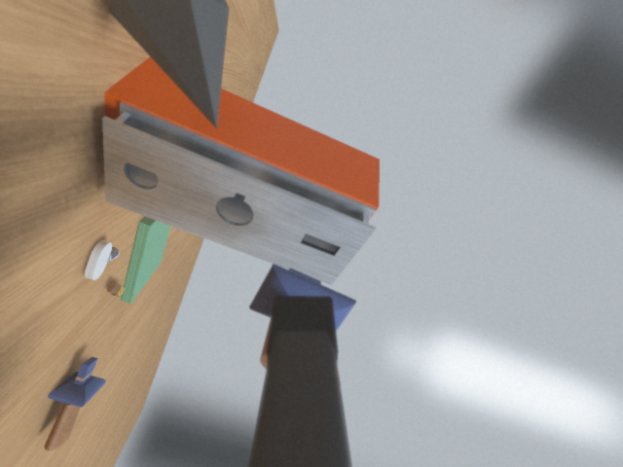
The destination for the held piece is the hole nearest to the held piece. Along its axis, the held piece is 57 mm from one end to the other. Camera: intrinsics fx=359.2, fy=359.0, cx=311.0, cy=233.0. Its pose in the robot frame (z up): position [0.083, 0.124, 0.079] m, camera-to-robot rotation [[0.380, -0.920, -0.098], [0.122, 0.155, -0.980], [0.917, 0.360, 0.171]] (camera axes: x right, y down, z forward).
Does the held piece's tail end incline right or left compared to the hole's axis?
right
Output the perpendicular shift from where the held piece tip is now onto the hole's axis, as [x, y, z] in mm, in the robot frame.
[-0.4, -0.3, 5.6]
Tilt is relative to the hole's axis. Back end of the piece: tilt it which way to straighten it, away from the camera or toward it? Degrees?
Away from the camera, 21°
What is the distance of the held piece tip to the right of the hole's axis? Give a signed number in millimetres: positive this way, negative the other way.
-5
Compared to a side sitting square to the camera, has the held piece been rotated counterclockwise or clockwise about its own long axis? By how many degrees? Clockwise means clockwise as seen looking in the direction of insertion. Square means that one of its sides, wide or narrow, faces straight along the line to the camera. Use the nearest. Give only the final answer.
clockwise, 26°
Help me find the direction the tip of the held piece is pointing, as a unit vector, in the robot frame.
[0.30, -0.95, -0.01]
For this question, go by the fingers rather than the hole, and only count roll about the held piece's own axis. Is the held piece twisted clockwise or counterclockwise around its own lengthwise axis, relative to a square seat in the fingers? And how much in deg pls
clockwise, 26°
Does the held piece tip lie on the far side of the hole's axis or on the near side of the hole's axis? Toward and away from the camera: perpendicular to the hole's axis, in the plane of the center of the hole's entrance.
near side
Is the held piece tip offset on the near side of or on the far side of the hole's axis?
near side
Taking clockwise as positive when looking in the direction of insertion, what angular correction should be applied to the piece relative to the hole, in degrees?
-4°
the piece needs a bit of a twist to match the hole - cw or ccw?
ccw
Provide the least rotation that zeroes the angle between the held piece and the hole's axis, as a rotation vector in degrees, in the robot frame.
[0, 0, 22]
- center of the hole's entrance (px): (320, 245)
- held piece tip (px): (303, 278)
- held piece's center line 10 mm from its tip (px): (302, 290)
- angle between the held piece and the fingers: 0°
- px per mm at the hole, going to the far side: 1.3
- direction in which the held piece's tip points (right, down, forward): [-0.01, -0.42, 0.91]
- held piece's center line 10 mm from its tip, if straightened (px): (299, 295)
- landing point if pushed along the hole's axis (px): (310, 240)
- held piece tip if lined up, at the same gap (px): (313, 282)
